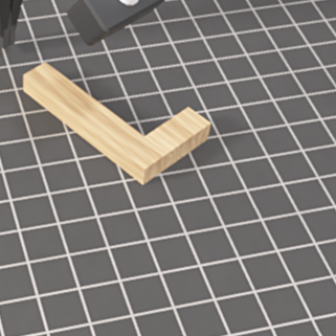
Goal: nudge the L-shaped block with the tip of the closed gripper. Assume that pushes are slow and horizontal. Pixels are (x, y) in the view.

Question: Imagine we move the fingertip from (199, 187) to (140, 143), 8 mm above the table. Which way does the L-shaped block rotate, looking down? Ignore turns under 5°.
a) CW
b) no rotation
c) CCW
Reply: b
